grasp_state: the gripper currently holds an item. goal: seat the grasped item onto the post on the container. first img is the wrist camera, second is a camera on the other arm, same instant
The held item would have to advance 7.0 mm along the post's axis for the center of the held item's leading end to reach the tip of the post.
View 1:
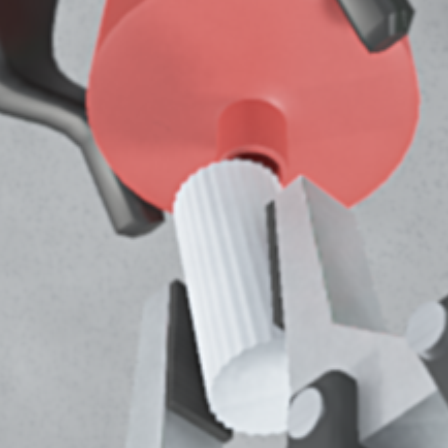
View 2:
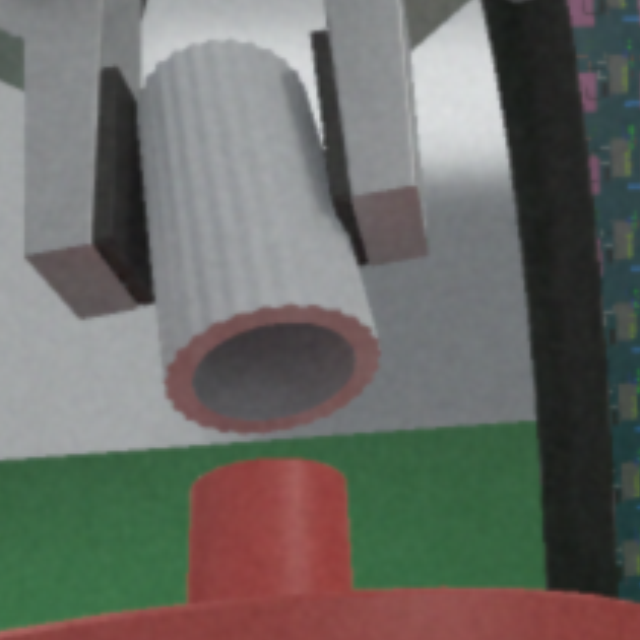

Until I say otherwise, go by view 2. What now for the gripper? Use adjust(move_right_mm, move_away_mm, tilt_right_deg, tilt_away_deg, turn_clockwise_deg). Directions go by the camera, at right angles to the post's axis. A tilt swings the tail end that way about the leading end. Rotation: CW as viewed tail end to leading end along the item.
adjust(-0.6, 3.4, 8, -9, 0)
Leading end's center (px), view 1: (228, 203)
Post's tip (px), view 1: (252, 174)
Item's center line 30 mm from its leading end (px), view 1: (275, 387)
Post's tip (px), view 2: (269, 485)
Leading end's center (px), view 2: (276, 374)
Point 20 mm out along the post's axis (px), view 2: (266, 252)
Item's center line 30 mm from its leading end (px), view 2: (225, 111)
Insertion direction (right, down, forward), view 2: [0.12, 0.85, -0.51]
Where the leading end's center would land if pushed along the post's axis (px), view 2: (278, 467)
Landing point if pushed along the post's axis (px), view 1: (229, 168)
